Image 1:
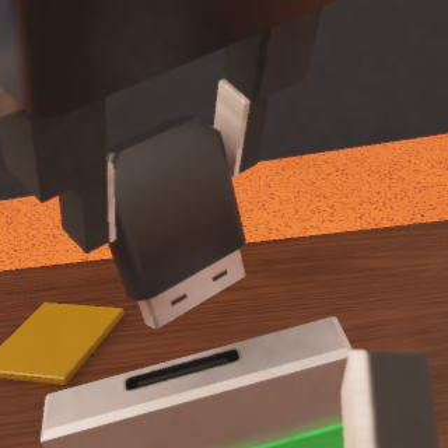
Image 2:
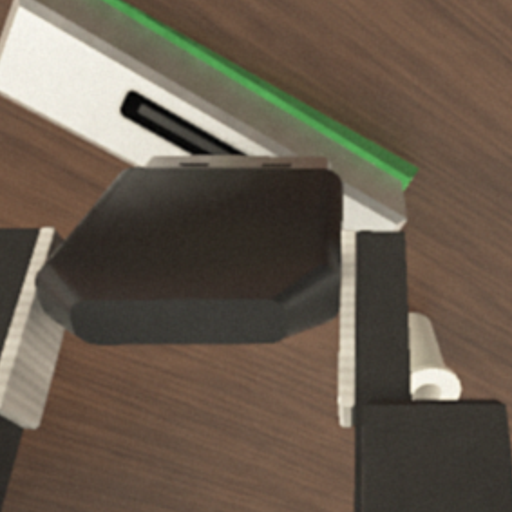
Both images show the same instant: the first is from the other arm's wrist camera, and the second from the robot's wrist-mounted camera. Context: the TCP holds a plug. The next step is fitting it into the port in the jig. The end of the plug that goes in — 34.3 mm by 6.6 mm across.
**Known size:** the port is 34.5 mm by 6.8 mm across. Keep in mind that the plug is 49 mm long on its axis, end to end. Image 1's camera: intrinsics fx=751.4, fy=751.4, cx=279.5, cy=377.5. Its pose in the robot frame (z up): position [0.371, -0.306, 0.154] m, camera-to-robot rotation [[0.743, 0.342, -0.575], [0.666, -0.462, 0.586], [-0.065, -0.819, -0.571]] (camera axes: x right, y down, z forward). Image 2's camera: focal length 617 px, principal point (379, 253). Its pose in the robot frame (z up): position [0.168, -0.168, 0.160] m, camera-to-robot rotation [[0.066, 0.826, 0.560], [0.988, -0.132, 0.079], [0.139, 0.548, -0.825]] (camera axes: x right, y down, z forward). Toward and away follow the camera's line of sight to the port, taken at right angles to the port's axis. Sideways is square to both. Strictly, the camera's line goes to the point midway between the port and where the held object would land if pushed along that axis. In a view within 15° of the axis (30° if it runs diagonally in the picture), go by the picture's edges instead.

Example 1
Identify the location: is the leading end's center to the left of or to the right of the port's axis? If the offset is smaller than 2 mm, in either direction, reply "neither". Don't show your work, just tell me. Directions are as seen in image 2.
right
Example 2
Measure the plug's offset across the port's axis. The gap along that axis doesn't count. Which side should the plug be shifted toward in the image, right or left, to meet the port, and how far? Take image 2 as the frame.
Left, 10.0 mm
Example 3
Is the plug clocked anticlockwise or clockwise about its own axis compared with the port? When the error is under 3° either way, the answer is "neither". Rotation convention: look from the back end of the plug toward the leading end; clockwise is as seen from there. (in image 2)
anticlockwise
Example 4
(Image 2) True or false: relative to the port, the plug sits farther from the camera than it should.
False
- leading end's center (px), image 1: (197, 298)
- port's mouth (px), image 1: (182, 369)
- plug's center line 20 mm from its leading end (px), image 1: (179, 236)
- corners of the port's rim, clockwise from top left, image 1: (125, 378), (236, 348), (240, 360), (125, 391)
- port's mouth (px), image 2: (198, 142)
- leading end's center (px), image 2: (241, 171)
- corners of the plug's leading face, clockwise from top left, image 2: (147, 154), (330, 155), (330, 187), (153, 186)
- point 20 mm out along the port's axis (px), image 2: (174, 178)
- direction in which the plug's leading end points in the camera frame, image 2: [-0.04, -0.50, 0.87]
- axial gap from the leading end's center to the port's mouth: 17.8 mm
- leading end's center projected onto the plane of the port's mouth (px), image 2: (254, 140)
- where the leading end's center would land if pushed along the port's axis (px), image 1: (212, 348)
